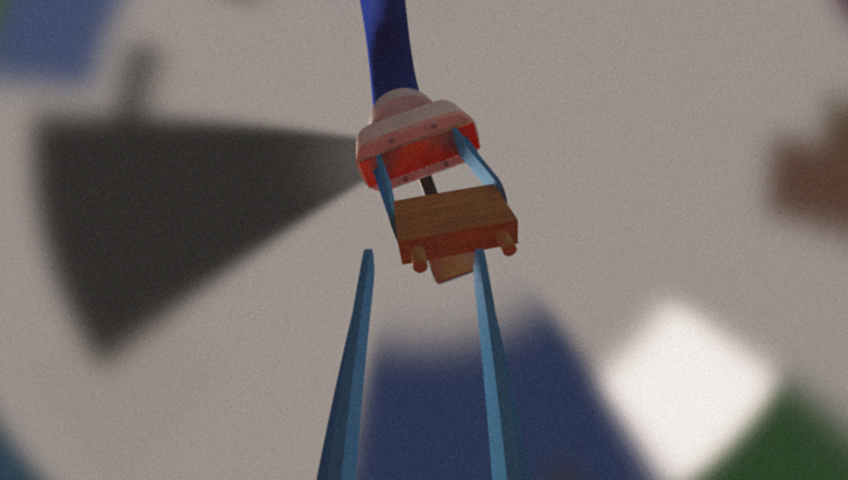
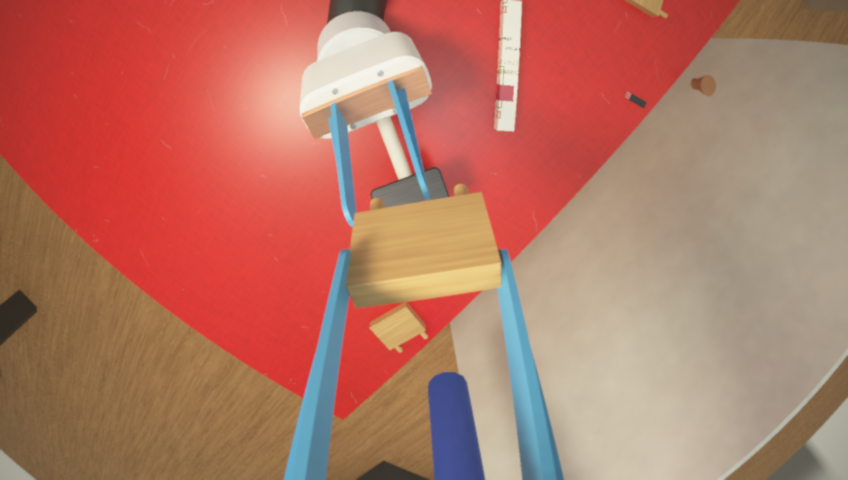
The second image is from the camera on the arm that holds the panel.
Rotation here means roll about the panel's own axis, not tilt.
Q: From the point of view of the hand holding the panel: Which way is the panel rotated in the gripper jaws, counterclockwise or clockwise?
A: Counterclockwise
